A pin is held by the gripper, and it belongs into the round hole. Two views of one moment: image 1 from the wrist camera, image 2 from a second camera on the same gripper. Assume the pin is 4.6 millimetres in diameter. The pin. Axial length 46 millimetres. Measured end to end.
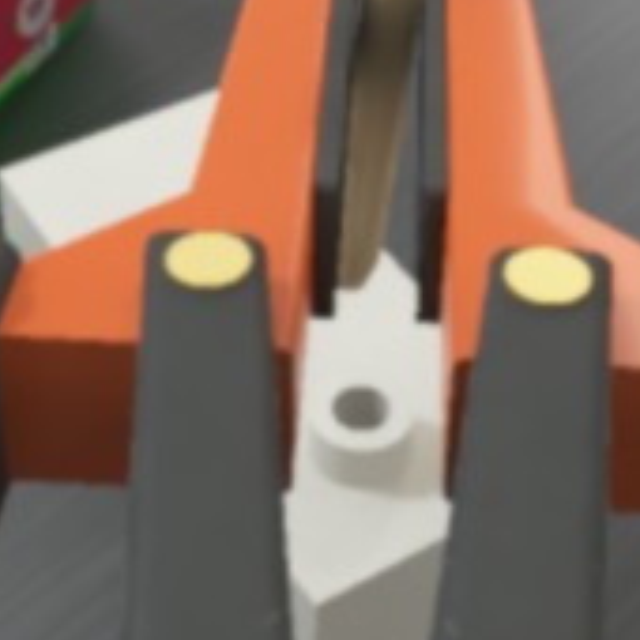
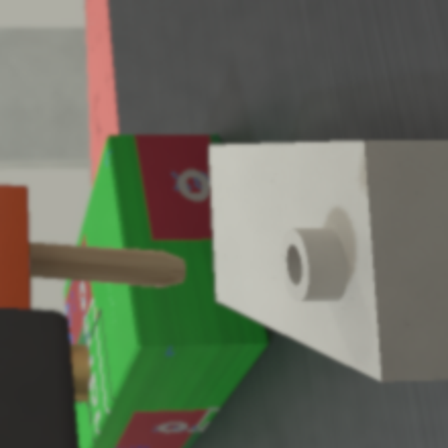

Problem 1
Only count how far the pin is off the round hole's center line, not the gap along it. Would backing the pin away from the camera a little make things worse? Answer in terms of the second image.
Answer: Yes
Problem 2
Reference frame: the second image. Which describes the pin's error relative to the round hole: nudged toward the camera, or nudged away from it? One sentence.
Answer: It's nudged away from the camera.
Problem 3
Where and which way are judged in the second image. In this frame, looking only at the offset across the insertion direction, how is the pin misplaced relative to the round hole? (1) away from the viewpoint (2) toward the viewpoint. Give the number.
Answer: 1
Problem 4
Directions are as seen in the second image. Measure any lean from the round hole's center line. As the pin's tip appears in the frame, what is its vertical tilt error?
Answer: Tip tilted down
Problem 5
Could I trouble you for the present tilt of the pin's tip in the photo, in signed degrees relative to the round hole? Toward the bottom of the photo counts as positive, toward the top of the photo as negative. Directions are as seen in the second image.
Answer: +4.9°
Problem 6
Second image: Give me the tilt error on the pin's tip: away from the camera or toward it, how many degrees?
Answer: Away from the camera, 2.4°
